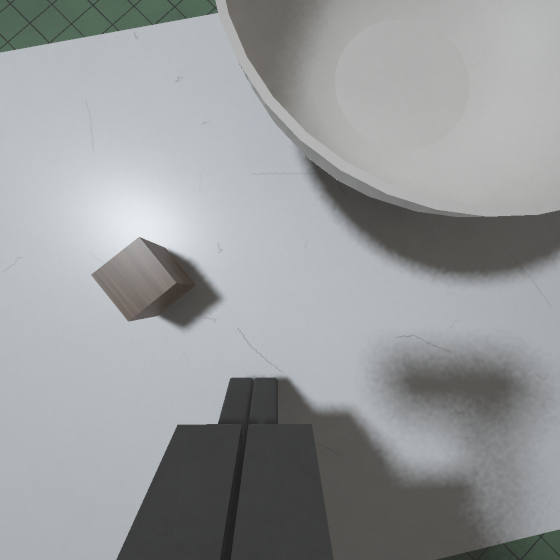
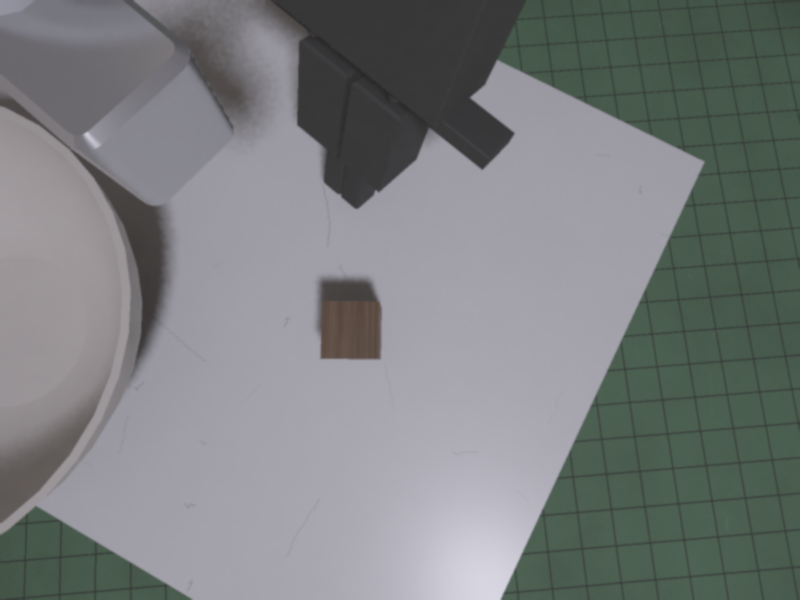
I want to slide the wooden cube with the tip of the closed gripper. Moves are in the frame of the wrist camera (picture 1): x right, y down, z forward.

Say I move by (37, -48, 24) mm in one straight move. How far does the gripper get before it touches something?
About 15 mm

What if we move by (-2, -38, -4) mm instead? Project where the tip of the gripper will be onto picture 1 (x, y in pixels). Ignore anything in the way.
(249, 306)

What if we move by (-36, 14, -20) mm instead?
(154, 445)
